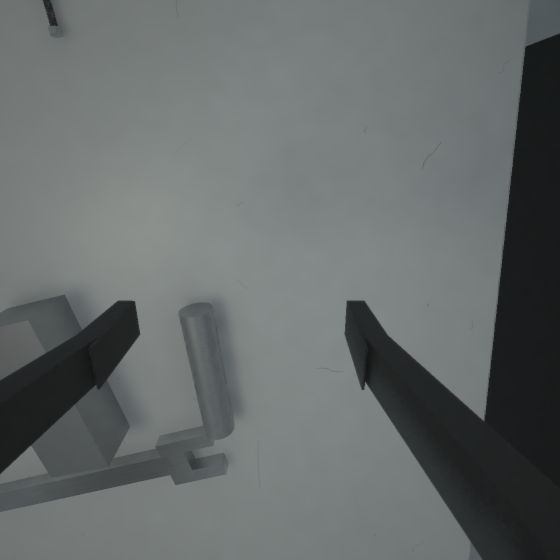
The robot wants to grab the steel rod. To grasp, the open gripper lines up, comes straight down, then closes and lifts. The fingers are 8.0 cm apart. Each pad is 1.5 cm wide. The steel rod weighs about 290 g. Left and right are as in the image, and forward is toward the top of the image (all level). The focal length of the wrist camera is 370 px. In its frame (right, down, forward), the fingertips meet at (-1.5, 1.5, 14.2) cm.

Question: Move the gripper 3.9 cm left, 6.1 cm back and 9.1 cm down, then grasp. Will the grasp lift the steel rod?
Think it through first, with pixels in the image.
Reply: Open fingertips: (142, 337) and (260, 337)
Their height above the table: 0.9 cm
Way in: clear.
The fingers overlap it by 1.3 cm from their tips.
Width at the pads: 2.3 cm
Once gripped, the pads press on it head-on.
Weight: about 290 g
Center of mass: (208, 373), 2.7 cm horizontally from the middle of where it's gripped
The pads can hold that.
Answer: Yes
